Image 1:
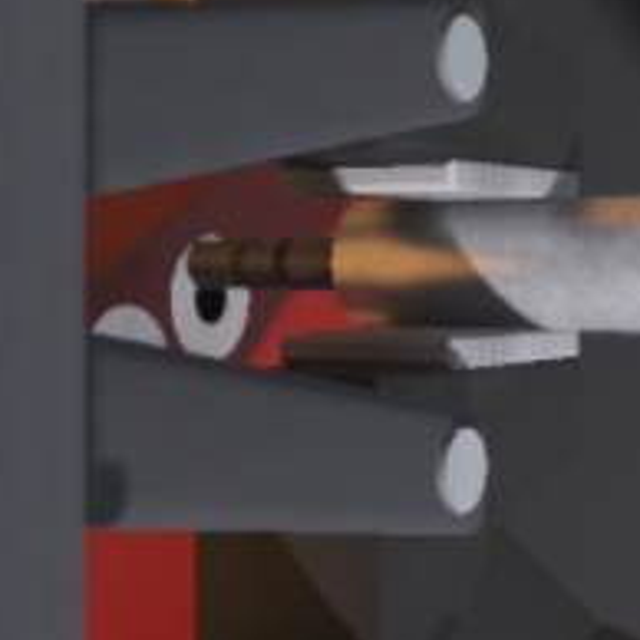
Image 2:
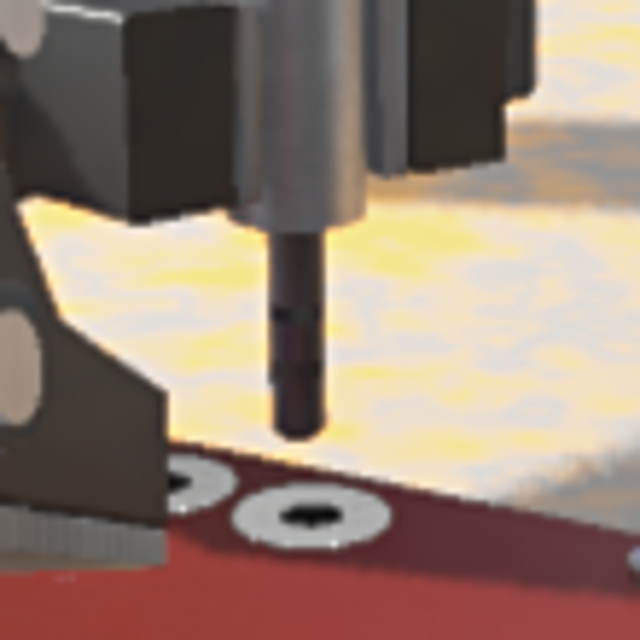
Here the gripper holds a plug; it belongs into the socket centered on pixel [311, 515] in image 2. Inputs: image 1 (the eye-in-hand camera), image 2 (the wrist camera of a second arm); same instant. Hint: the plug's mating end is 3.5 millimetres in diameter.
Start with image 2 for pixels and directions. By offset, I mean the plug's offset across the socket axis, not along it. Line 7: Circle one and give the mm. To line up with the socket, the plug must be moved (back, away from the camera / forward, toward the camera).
Forward, toward the camera, 5.9 mm
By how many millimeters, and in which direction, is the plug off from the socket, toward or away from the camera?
5.9 mm away from the camera
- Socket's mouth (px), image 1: (210, 298)
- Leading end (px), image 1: (196, 263)
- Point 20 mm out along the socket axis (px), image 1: (447, 301)
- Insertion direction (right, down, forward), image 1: [-0.91, 0.00, 0.42]
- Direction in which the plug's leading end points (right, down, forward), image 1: [-0.91, 0.00, 0.42]
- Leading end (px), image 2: (298, 434)
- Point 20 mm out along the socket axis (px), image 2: (306, 189)
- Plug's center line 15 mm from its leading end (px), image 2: (294, 197)
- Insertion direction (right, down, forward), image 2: [0.03, 0.89, 0.46]
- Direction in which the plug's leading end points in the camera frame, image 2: [0.03, 0.89, 0.46]
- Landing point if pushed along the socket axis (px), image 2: (299, 478)
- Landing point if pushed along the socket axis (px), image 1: (164, 263)
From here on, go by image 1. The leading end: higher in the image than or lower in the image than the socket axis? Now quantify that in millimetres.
Higher, 2.5 mm
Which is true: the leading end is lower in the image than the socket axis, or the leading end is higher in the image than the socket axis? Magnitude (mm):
Higher, 2.5 mm
